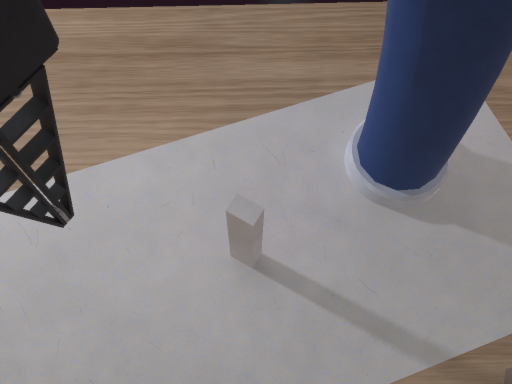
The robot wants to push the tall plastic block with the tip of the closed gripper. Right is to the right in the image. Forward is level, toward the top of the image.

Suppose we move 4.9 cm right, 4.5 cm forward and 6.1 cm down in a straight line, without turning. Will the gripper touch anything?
No
